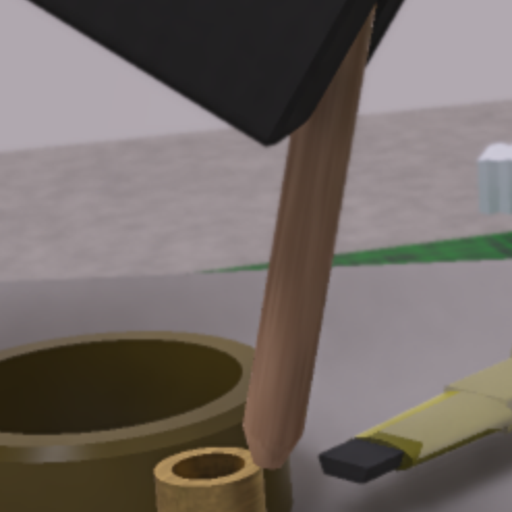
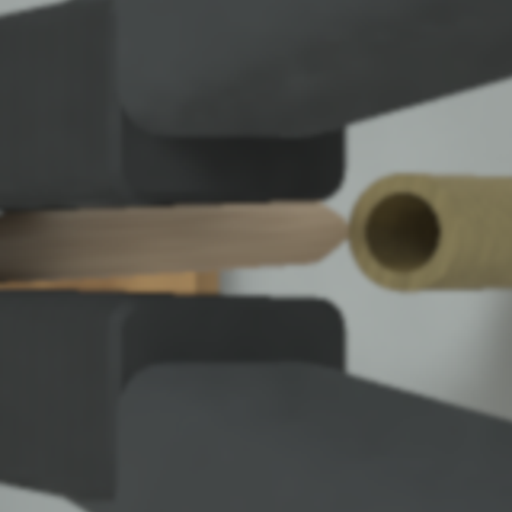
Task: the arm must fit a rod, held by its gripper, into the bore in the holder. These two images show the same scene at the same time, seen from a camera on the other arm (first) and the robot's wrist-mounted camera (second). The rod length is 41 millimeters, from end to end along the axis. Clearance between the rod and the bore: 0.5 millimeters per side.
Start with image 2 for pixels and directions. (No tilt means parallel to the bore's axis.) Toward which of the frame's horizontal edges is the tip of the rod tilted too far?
Toward the top edge
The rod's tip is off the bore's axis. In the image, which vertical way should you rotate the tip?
Down
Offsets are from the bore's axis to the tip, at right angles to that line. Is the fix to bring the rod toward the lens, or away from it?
Toward the lens, 5 mm.
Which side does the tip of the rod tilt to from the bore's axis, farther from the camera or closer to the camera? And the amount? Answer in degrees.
closer, 12°
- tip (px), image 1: [267, 463]
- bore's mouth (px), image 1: [208, 466]
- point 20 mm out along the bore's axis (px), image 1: [188, 202]
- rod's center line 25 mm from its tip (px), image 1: [322, 132]
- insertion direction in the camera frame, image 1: [0.03, 0.97, 0.22]
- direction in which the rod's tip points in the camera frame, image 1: [-0.19, 0.96, 0.21]
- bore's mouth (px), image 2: [402, 232]
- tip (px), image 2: [336, 229]
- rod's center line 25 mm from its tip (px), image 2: [61, 244]
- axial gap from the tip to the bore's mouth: 0 mm
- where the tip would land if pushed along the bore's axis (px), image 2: [339, 229]
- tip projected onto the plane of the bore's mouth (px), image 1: [267, 468]
